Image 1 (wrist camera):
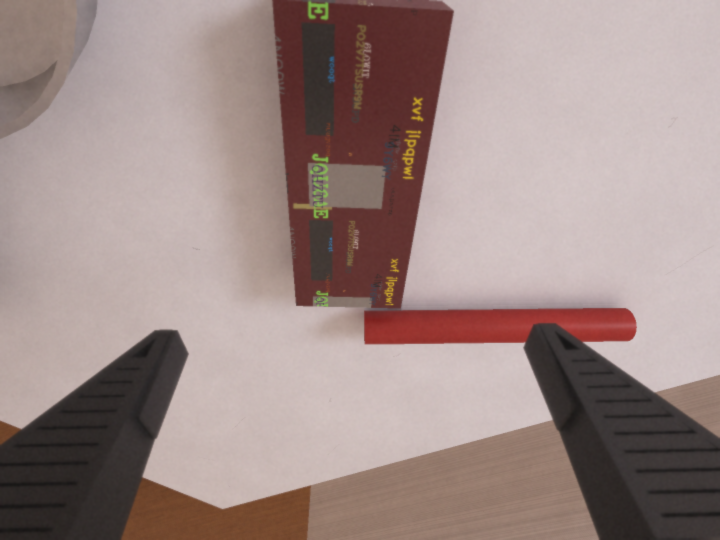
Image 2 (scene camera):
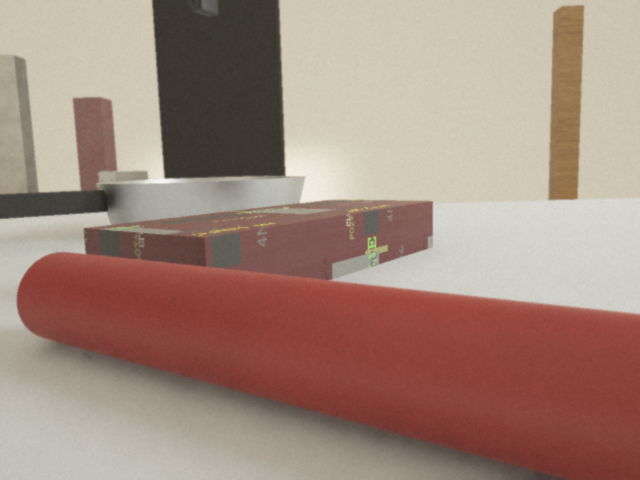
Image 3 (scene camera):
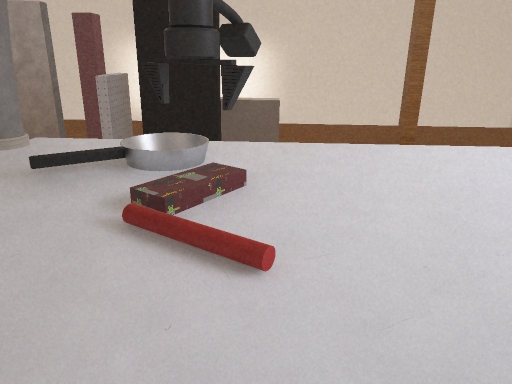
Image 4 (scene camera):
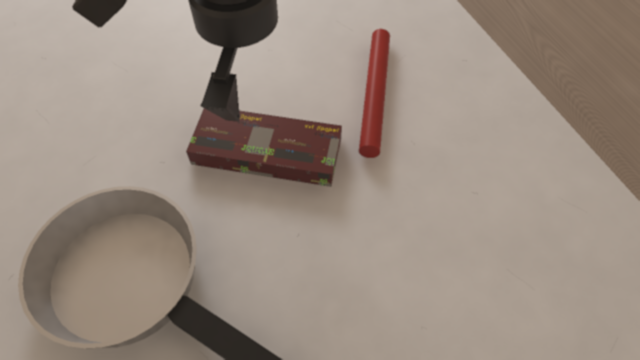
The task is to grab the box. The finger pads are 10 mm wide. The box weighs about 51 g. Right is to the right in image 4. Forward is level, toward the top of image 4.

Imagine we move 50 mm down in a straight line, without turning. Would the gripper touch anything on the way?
No.
